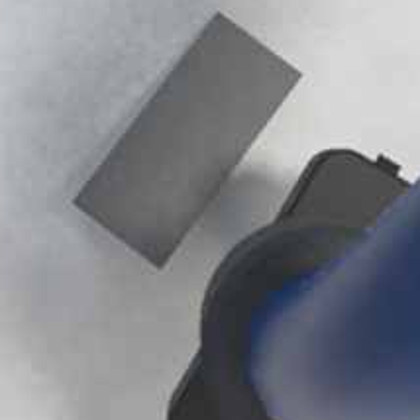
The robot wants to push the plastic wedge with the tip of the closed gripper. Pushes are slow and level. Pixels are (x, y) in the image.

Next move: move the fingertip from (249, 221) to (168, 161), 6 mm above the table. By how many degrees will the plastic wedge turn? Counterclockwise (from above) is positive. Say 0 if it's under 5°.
0

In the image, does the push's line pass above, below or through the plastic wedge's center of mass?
Through it

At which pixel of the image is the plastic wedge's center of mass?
(170, 163)

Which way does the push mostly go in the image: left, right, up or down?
left
